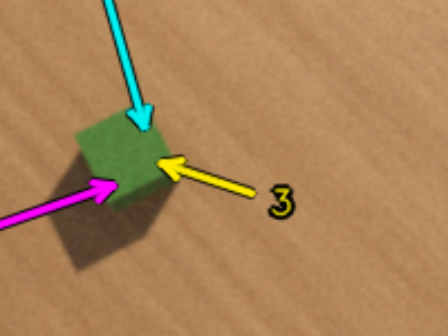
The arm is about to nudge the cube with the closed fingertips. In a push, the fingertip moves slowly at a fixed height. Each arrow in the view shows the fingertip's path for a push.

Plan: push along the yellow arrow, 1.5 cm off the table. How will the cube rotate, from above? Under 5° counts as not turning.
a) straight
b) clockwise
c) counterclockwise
a
